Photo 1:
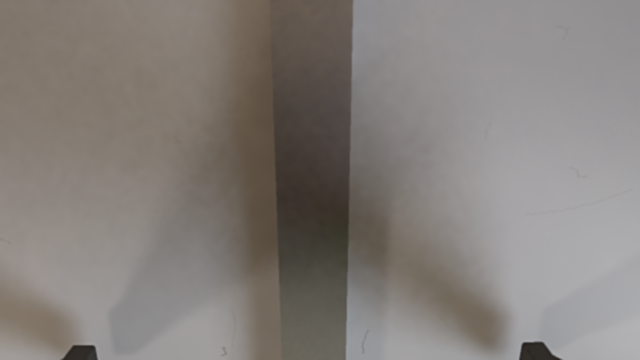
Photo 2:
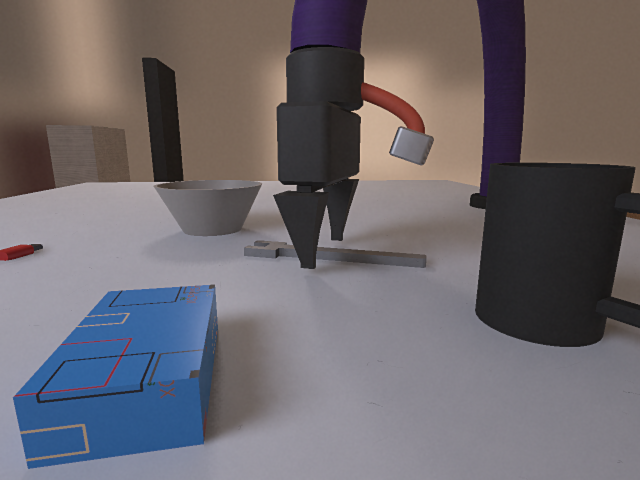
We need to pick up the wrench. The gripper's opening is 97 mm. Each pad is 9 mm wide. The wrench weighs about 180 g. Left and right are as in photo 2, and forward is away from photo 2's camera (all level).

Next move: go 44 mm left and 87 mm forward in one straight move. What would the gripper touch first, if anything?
The wrench
